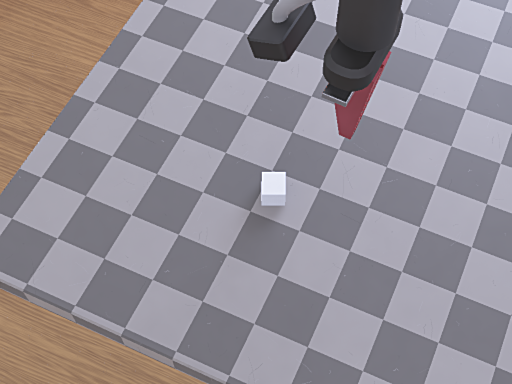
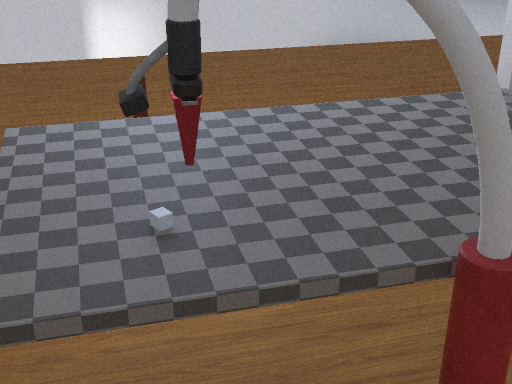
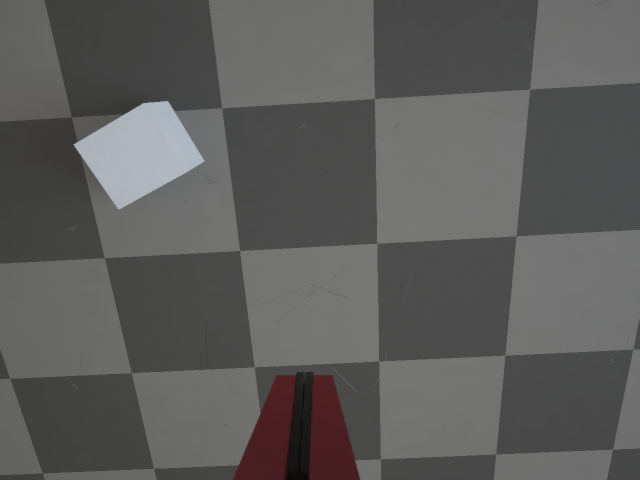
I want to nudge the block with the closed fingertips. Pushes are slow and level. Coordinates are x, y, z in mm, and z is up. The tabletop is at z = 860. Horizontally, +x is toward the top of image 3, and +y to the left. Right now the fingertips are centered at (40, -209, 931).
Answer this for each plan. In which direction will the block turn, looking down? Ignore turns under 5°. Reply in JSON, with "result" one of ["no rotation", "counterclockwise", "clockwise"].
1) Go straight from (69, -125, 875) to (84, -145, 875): {"result": "no rotation"}
